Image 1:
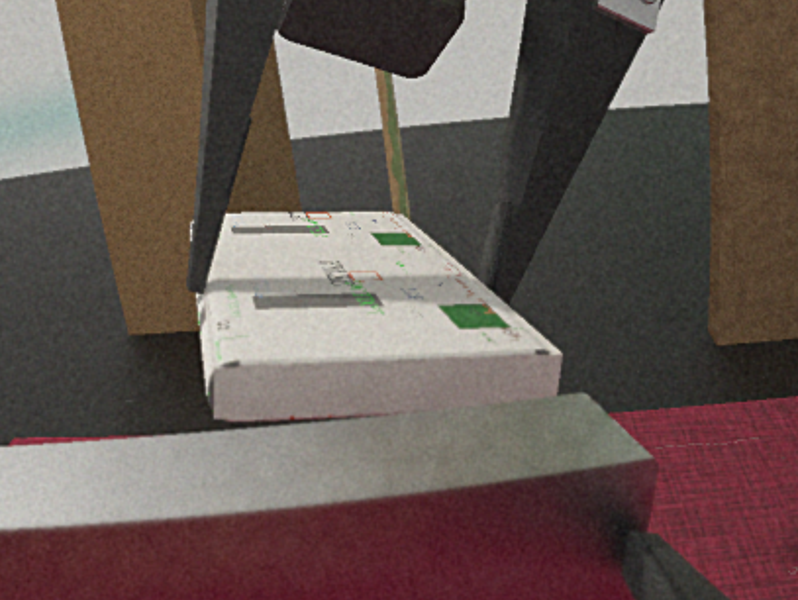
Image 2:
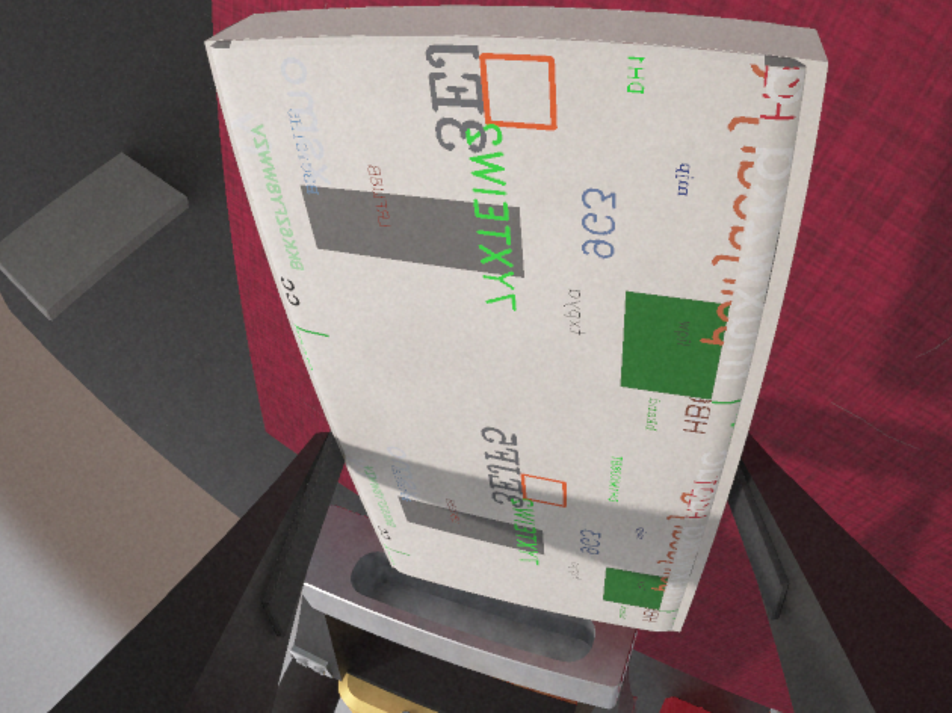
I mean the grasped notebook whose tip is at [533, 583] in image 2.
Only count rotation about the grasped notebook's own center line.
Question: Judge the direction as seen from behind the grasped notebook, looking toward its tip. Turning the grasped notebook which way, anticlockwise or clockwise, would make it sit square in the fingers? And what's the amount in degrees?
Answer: 17° anticlockwise

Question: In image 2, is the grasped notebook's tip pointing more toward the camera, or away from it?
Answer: away

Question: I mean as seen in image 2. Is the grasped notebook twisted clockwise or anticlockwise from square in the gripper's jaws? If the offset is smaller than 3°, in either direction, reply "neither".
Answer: clockwise
